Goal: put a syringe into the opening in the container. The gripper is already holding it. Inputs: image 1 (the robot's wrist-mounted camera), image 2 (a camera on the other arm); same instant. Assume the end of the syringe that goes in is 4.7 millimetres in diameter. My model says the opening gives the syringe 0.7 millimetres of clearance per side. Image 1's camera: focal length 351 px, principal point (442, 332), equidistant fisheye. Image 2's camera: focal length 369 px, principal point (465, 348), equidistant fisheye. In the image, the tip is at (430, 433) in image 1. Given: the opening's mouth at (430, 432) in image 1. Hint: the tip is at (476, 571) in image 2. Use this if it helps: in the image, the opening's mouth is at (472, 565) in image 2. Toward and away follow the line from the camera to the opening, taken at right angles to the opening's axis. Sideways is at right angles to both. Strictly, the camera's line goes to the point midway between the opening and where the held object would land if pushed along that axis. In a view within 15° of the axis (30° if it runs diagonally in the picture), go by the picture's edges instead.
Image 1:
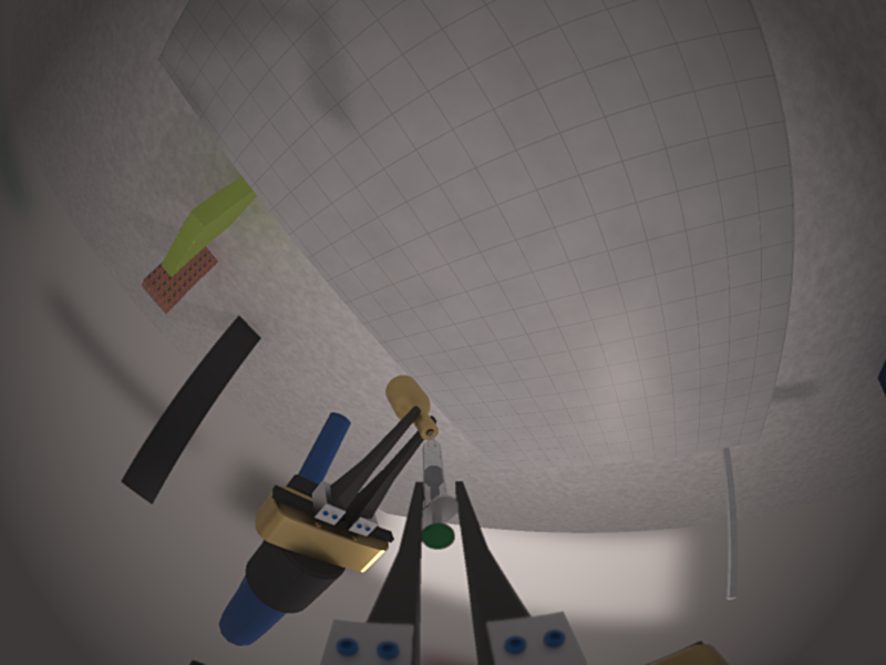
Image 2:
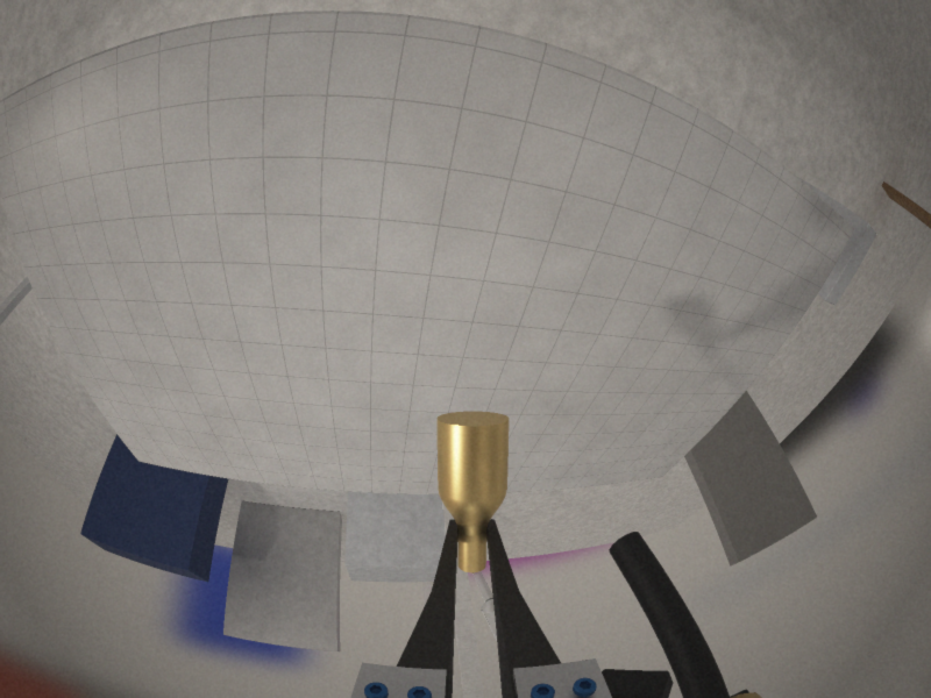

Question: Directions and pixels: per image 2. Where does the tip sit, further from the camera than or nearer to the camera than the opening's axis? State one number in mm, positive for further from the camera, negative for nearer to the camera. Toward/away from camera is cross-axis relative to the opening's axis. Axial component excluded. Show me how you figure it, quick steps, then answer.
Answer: Image 2: tip at (476, 571), opening at (472, 565)
Image 1: tip at (430, 433), opening at (430, 432)
Let g be the gap along the axis, d the offset away from image 2's camera, and s the offset to the right in image 2
s ≈ 2.0 mm
In image 2 it looks 3.2 mm out along the axis: 0.82 g - 0.57 d = 3.2
In image 1 it looks 0.0 mm across the axis (right is positive): 0.92 d - 0.38 s = 0.0
Solving: g = 4.5 mm, d = 0.8 mm
=> 0.8
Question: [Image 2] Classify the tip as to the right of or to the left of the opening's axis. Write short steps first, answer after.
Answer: Tip at (476, 571), opening at (472, 565)
Gap along the axis ≈ 4.5 mm
Pushed straight in, it lands at (476, 563)
Its miss has a component of 4.6 px to the right
Scale that way ≈ 2.29 px/mm
Offset = 4.6 / 2.29 = 2.0 mm
=> Right
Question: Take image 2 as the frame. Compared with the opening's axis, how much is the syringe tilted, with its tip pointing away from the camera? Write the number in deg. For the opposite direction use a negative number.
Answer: 5
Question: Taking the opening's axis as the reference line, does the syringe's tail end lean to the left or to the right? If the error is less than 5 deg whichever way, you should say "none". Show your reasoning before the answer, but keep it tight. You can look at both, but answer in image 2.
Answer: Tip at (476, 571)
20 mm back along its center line: (491, 603)
If it were straight, that would be at (476, 603)
The difference has a component of 15.0 px to the right
At about 2.16 px/mm, that's 15.0 / 2.16 = 6.9 mm
Its tail end leans asin(6.9 / 20) = 20° that way, so its tip points to the left
=> Right
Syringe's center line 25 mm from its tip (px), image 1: (432, 450)
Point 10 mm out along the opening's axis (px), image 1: (435, 440)
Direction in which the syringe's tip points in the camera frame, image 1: [-0.06, -0.12, 0.99]
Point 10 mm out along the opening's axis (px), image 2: (471, 582)
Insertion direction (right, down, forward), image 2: [0.00, -1.00, -0.02]
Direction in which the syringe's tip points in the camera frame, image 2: [-0.35, -0.94, 0.07]
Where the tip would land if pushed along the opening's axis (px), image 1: (428, 430)
